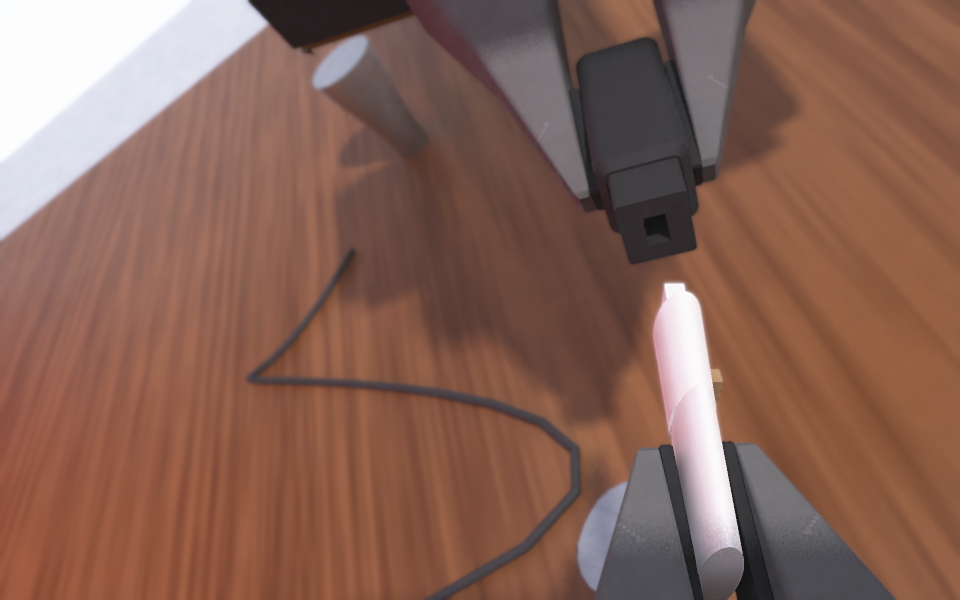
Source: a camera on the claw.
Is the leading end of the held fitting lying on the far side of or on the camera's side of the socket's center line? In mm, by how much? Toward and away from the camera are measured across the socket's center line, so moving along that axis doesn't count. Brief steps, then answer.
Leading end at (671, 295), socket at (656, 229)
Gap along the axis ≈ 8.7 mm
Pushed straight in, it lands at (658, 239)
Its miss has a component of 10.4 px away from the camera
Scale that way ≈ 5.67 px/mm
Offset = 10.4 / 5.67 = 1.8 mm
So: 1.8 mm to the far side
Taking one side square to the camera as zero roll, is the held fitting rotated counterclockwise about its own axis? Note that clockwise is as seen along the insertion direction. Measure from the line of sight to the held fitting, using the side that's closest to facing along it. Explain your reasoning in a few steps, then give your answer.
Across its leading end, its midline runs from (662, 295) to (681, 295)
Square to the camera, that would run from (662, 297) to (681, 294)
So it's rolled about 13° clockwise
So: no
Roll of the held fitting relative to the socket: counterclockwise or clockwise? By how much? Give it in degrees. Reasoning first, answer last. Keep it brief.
Across its leading end, its midline runs from (662, 295) to (681, 295)
Matched to the socket, that would run from (662, 297) to (681, 293)
So it's rolled about 15° clockwise
So: 15° clockwise
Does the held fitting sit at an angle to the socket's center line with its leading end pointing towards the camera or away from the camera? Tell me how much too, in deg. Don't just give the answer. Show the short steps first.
If it were straight, the held fitting would be seen about 52° from end-on
It's seen about 48° from end-on
Its rear end leans 52 - 48 = 4° towards the camera, so its leading end points away from the camera
So: 4° away
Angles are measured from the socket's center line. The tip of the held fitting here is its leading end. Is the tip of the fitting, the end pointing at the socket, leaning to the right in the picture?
Yes
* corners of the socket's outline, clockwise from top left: (642, 219), (665, 213), (671, 240), (648, 245)
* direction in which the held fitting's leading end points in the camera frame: [0.04, -0.74, 0.68]
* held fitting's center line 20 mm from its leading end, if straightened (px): (708, 453)
